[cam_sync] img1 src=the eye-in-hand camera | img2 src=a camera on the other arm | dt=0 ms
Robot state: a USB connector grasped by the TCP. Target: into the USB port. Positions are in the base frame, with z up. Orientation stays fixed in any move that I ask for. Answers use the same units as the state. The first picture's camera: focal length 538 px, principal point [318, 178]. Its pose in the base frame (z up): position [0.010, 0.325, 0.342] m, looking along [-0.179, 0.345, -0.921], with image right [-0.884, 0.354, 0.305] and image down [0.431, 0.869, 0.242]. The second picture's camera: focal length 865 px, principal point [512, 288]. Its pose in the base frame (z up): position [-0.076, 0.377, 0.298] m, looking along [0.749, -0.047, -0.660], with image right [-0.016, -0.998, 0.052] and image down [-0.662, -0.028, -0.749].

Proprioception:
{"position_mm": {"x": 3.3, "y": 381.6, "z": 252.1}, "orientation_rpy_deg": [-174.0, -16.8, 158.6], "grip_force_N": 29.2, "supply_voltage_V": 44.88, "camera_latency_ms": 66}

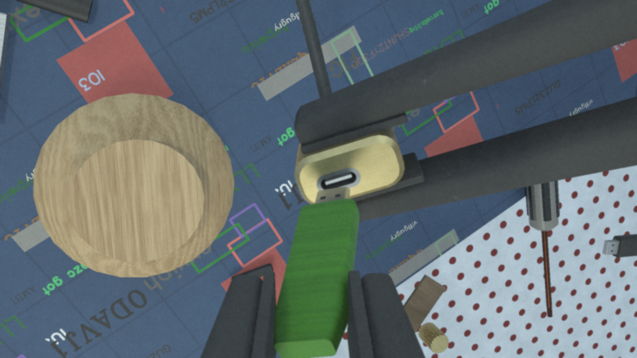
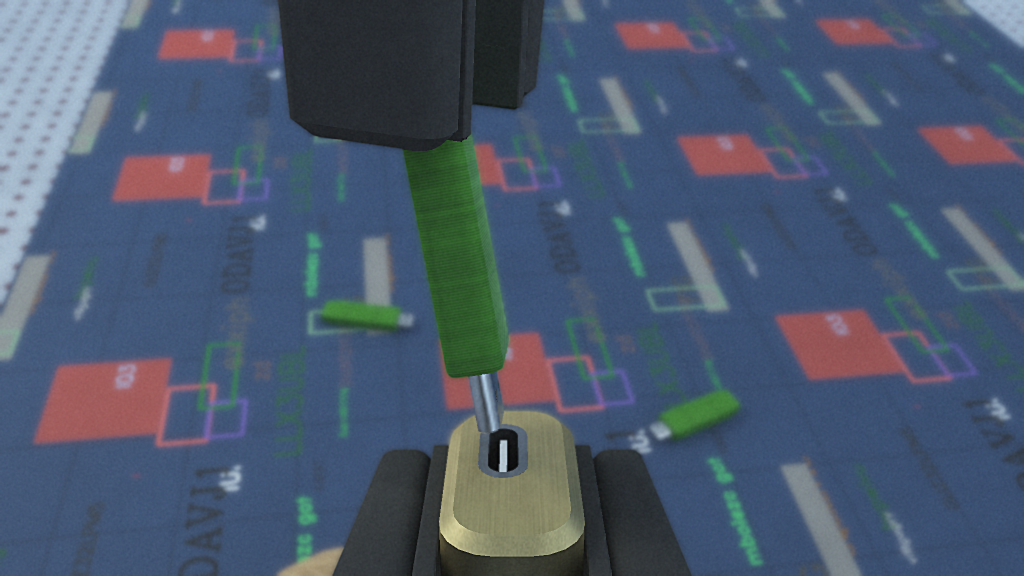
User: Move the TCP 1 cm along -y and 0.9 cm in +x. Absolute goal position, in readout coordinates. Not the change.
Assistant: {"x": 12.3, "y": 371.6, "z": 252.1}

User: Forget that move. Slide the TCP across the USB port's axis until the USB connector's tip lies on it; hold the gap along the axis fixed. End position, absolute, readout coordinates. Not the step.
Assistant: {"x": 1.7, "y": 380.4, "z": 252.8}
